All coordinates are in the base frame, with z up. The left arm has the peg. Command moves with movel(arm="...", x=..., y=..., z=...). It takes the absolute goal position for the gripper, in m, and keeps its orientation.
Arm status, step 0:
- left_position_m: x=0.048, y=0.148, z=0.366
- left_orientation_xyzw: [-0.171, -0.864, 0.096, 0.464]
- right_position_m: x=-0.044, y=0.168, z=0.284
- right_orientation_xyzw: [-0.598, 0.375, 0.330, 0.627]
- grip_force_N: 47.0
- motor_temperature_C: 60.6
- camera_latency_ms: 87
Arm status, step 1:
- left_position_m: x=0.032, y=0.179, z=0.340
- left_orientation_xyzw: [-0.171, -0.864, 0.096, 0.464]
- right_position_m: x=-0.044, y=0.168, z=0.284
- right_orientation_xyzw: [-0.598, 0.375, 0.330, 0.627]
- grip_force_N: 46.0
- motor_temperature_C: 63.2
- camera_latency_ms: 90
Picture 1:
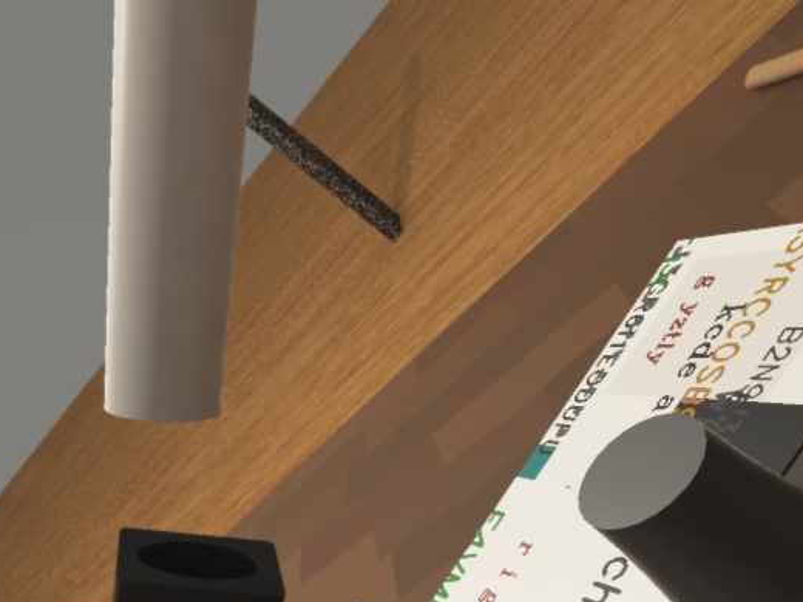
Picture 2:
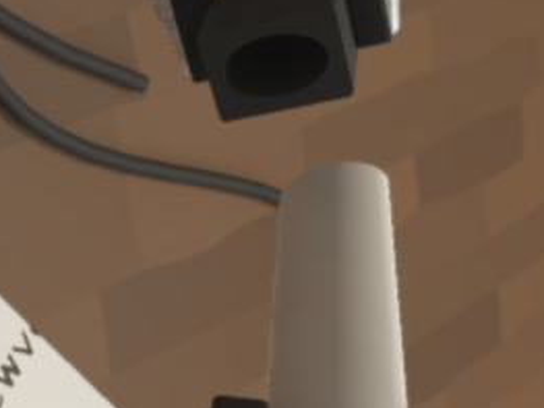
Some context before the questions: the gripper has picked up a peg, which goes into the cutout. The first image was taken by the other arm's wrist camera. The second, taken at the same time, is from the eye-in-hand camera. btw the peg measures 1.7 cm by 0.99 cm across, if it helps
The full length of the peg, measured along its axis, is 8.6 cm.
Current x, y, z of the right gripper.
x=-0.044, y=0.168, z=0.284
